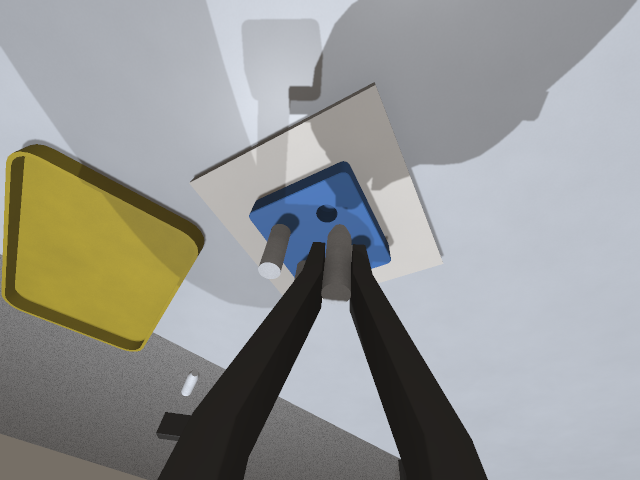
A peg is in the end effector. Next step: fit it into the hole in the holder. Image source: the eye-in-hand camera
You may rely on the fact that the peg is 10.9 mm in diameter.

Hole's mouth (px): (326, 213)
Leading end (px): (339, 230)
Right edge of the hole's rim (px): (337, 214)
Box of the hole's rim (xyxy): [316, 204, 337, 222]
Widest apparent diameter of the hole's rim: 21 px
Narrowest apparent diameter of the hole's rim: 18 px
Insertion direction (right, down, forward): [0.07, -0.61, 0.79]
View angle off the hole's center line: 33°
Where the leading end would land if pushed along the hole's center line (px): (340, 210)
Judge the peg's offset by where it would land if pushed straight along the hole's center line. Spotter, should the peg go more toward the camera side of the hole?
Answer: No
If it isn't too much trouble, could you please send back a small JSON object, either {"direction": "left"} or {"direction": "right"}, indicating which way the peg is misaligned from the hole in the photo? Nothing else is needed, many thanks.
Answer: {"direction": "right"}
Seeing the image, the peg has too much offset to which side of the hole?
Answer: The right
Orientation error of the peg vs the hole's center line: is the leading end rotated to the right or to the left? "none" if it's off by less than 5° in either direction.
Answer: none
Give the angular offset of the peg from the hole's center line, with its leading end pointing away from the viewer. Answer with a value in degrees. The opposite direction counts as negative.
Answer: +2
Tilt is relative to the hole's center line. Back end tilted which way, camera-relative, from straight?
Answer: Toward the camera.
